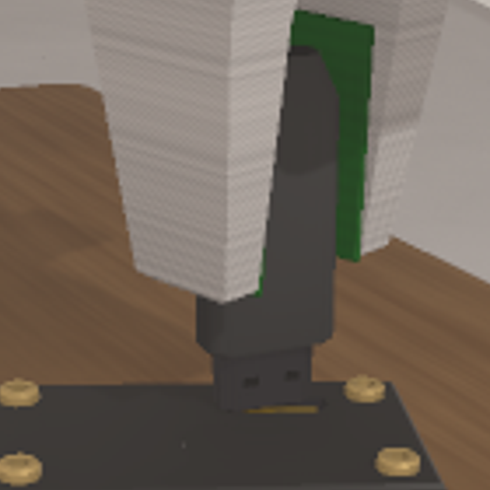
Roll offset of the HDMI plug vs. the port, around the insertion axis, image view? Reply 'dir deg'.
ccw 15
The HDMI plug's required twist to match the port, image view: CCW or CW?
CW
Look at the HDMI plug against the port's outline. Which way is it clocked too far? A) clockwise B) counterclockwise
B
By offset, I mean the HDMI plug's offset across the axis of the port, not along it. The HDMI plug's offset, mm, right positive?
-1.8 mm
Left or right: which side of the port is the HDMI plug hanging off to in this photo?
left
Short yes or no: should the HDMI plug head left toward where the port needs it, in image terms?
No
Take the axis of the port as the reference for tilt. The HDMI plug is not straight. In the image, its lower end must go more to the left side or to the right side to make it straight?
left
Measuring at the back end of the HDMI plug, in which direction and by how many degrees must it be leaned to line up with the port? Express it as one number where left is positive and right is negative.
-2°
